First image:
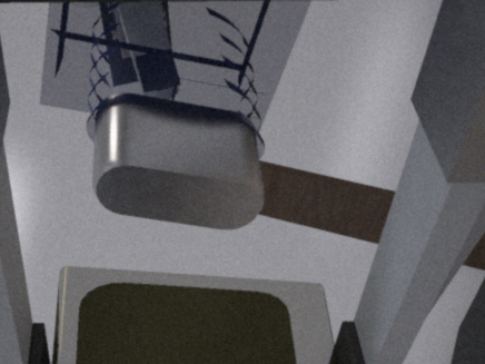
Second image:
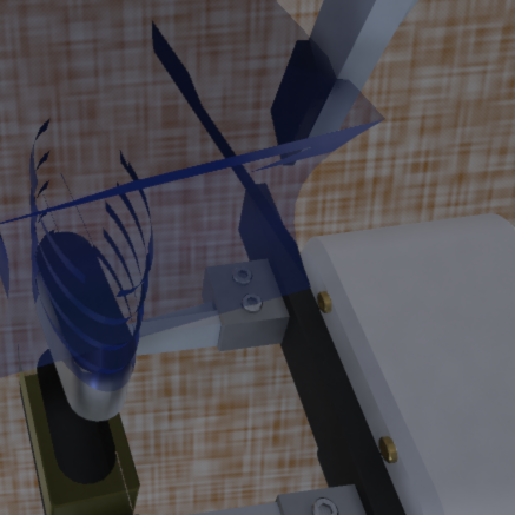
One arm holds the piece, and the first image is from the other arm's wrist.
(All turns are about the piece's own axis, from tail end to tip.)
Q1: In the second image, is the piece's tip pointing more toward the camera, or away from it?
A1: away

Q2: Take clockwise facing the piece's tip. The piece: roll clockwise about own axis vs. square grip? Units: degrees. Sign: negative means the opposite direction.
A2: 19

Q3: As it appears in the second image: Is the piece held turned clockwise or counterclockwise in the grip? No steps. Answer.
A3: counterclockwise

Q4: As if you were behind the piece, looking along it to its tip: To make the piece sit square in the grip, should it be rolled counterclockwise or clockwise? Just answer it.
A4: clockwise

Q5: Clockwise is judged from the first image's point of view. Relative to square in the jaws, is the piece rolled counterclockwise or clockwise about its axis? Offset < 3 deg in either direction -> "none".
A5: clockwise
